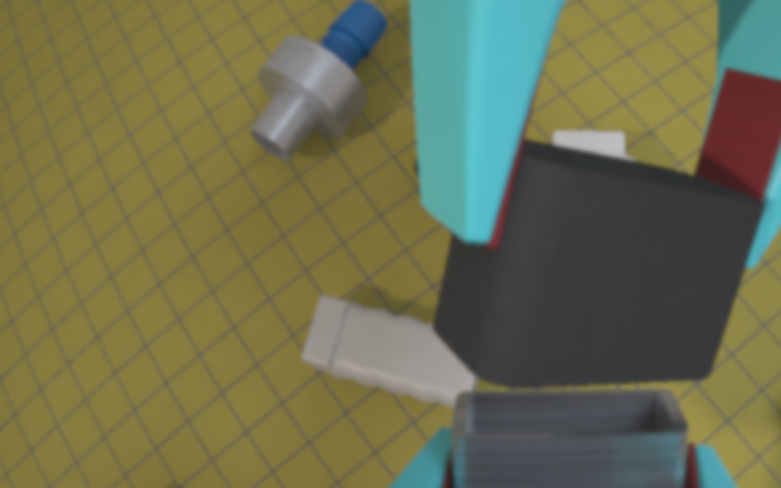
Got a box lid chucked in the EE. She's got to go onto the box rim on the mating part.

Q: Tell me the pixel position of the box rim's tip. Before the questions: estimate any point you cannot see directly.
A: x=568, y=411
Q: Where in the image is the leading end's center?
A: x=577, y=352
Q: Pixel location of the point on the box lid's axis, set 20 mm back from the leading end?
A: x=622, y=188
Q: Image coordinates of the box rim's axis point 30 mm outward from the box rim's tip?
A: x=575, y=165
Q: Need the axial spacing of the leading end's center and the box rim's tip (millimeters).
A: 8.0 mm
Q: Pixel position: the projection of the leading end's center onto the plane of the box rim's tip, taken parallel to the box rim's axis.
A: x=576, y=412
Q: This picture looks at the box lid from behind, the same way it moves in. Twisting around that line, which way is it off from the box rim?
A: Counterclockwise.
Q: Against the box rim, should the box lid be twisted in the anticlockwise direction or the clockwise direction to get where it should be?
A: clockwise
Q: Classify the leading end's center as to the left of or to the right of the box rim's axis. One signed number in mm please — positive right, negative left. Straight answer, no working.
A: 1.0
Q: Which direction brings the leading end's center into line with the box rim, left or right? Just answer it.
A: Left
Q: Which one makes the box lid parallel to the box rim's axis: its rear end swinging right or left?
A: Left
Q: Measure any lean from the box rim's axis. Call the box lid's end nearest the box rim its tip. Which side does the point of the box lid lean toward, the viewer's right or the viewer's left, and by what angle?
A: The viewer's left, 13°
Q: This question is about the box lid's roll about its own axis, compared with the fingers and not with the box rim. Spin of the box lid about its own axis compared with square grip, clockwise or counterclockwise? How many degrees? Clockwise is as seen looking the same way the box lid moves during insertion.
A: 0°
